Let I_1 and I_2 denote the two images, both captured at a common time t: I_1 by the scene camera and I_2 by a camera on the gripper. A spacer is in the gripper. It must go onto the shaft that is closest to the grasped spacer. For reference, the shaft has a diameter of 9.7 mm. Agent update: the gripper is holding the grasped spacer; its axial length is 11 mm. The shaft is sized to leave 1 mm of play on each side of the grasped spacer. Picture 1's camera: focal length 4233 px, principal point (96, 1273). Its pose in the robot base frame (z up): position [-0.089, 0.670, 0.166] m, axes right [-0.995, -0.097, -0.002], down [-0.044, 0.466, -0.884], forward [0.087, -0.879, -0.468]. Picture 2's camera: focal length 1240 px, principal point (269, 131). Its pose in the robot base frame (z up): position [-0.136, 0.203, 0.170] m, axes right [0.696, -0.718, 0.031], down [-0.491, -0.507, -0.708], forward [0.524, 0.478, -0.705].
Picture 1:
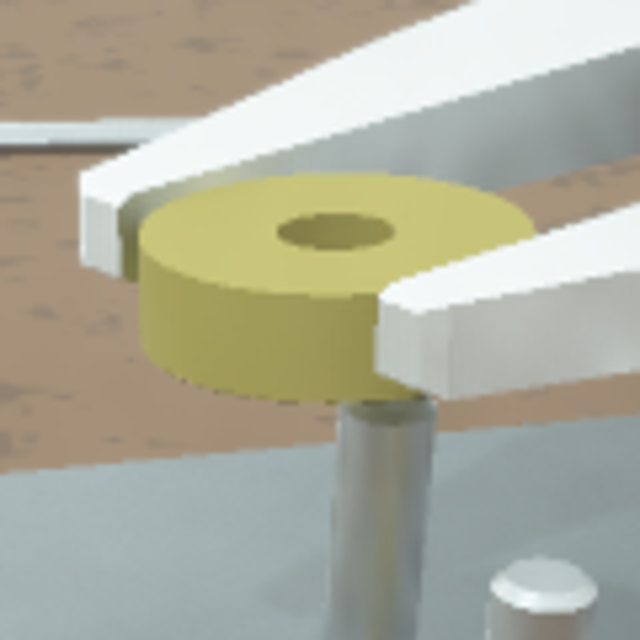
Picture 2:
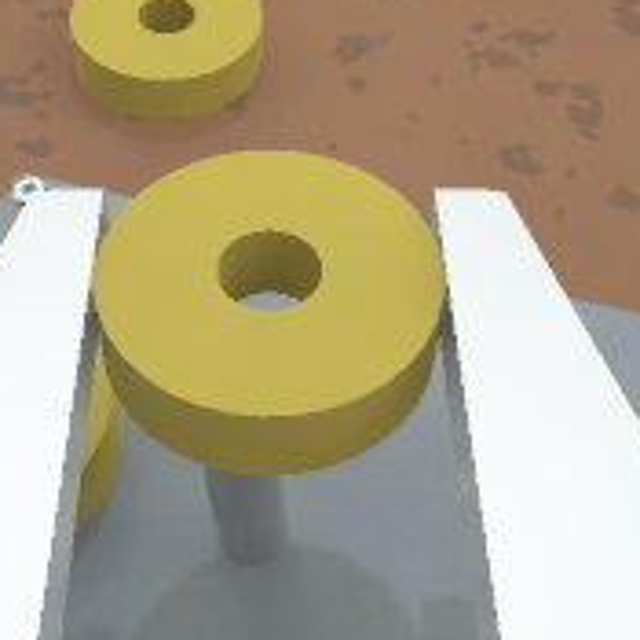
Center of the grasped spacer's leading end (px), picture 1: (335, 338)
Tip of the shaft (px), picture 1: (388, 394)
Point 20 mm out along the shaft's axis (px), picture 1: (404, 197)
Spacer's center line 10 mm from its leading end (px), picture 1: (336, 237)
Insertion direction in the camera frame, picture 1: [-0.04, 0.82, 0.58]
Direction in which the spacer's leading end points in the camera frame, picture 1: [0.02, 0.86, 0.52]
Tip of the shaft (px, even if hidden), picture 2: (223, 374)
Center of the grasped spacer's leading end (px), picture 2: (269, 331)
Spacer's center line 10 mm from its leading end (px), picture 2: (269, 273)
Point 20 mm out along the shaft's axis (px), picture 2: (201, 258)
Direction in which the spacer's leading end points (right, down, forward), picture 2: [0.00, 0.74, 0.67]
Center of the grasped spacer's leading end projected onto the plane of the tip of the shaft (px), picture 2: (272, 355)
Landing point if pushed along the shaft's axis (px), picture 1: (332, 380)
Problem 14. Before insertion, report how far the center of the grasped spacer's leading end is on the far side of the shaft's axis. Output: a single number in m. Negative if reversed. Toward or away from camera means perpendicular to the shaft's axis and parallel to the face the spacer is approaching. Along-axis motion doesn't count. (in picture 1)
0.003
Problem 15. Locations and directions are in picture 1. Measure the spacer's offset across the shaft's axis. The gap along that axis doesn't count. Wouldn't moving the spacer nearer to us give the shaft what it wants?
Yes
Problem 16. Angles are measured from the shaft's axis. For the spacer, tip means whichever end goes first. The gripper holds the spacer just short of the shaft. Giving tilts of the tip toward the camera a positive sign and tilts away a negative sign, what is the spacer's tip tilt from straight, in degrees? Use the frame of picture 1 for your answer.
+4°
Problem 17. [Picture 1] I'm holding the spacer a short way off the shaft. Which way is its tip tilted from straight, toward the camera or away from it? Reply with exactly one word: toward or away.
toward
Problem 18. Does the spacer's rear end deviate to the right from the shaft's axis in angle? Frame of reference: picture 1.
No
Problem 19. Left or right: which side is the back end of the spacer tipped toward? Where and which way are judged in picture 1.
Left
